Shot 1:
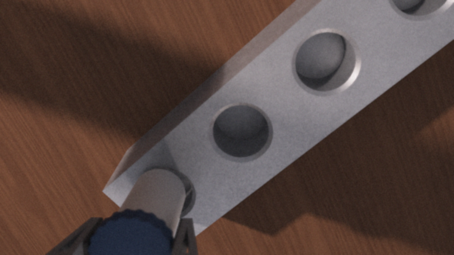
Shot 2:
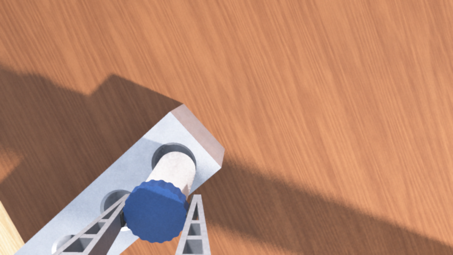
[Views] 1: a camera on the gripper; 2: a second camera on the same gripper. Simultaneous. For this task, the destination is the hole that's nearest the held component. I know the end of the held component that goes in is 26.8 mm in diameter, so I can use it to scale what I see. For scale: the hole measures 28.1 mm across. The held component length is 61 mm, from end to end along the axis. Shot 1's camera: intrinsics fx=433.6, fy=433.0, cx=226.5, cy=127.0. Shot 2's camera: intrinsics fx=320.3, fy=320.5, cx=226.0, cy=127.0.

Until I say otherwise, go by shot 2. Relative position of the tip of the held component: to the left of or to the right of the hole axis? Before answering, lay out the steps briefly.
Leading end at (176, 169), hole at (173, 164)
Gap along the axis ≈ 2.2 mm
Pushed straight in, it lands at (177, 168)
Its miss has a component of 3.3 px right
Scale that way ≈ 1.41 px/mm
Offset = 3.3 / 1.41 = 2.3 mm
Final answer: Right
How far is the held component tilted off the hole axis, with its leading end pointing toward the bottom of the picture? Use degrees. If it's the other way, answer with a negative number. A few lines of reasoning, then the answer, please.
Leading end at (176, 169)
50 mm back along its center line: (159, 204)
If it were straight, that would be at (158, 196)
The difference has a component of 8.2 px toward the bottom of the picture
At about 1.73 px/mm, that's 8.2 / 1.73 = 4.7 mm
Its tail end leans asin(4.7 / 50) = 5° that way, so its leading end points toward the top of the picture
Final answer: -5
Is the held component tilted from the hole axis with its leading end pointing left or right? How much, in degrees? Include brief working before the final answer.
Leading end at (176, 169)
50 mm back along its center line: (159, 204)
If it were straight, that would be at (158, 196)
The difference has a component of 0.5 px right
At about 1.81 px/mm, that's 0.5 / 1.81 = 0.3 mm
Its tail end leans asin(0.3 / 50) = 0° that way
Final answer: 0 deg
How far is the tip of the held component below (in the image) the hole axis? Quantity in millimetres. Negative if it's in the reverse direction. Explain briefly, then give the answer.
Leading end at (176, 169), hole at (173, 164)
Gap along the axis ≈ 2.2 mm
Pushed straight in, it lands at (177, 168)
Its miss has a component of 3.7 px toward the bottom of the picture
Scale that way ≈ 1.37 px/mm
Offset = 3.7 / 1.37 = 2.7 mm
Final answer: +2.7
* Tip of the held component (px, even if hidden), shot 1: (160, 192)
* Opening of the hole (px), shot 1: (165, 194)
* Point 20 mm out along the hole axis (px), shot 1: (158, 215)
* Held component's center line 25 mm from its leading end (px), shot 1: (150, 214)
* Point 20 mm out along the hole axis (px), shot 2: (167, 173)
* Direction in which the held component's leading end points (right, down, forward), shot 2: [0.04, -0.27, 0.96]
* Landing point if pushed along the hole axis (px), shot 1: (160, 190)
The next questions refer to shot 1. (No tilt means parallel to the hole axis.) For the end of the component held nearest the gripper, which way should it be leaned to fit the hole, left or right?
right
